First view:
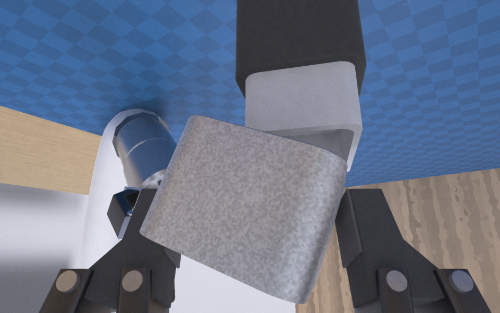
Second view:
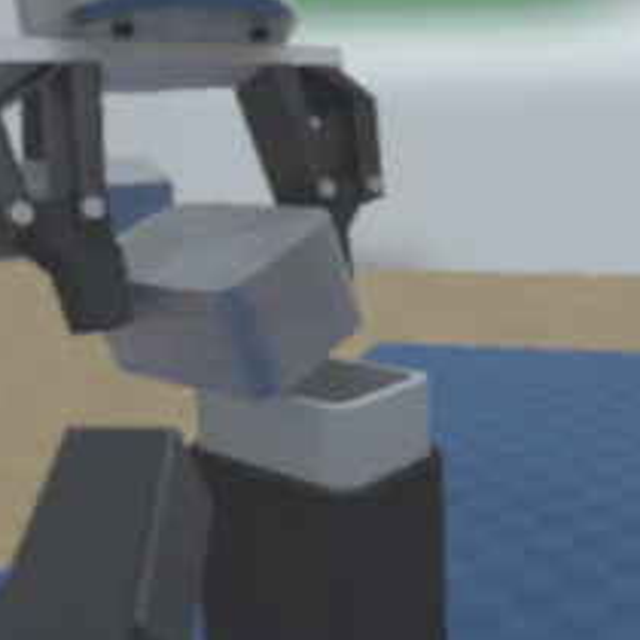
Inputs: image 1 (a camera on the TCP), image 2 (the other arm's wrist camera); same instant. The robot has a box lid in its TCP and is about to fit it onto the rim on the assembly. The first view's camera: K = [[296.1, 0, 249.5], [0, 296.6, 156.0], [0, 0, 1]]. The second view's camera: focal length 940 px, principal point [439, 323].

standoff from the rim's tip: 7.9 mm
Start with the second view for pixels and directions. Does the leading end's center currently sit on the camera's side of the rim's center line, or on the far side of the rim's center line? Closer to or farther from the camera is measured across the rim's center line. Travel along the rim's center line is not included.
far side
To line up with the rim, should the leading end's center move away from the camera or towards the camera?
towards
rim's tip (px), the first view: [306, 157]
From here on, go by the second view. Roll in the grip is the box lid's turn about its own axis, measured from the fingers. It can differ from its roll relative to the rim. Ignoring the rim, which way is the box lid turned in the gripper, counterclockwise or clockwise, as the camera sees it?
It's turned counterclockwise in the gripper.
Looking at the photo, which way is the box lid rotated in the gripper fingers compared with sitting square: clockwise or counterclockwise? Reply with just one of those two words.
counterclockwise
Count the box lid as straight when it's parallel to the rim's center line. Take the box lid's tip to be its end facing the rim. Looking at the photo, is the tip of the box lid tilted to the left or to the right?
To the right.
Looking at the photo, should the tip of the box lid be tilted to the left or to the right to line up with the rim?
To the left.
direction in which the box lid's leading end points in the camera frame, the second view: [0.24, 0.84, 0.49]
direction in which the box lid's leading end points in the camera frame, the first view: [0.35, -0.91, 0.20]
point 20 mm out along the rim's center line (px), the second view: [304, 297]
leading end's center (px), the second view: [238, 342]
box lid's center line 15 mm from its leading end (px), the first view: [262, 213]
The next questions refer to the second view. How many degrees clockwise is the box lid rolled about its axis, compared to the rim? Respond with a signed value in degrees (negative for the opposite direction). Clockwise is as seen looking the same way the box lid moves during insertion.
-1
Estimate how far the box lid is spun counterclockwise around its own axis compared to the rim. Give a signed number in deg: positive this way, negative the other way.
+1
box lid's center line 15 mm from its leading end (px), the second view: [217, 291]
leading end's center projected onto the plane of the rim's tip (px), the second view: [240, 371]
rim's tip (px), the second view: [309, 374]
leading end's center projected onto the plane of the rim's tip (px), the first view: [278, 143]
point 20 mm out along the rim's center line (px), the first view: [309, 212]
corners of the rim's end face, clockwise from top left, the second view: [185, 373], [281, 346], [436, 375], [343, 410]
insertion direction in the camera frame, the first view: [0.00, -0.95, 0.30]
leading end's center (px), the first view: [279, 167]
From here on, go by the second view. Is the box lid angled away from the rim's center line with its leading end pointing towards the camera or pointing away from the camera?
away
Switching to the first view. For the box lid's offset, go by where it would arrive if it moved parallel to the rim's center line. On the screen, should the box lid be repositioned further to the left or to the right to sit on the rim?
It should be repositioned further to the right.
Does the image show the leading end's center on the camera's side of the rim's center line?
yes
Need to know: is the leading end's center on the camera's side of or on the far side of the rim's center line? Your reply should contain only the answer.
camera's side
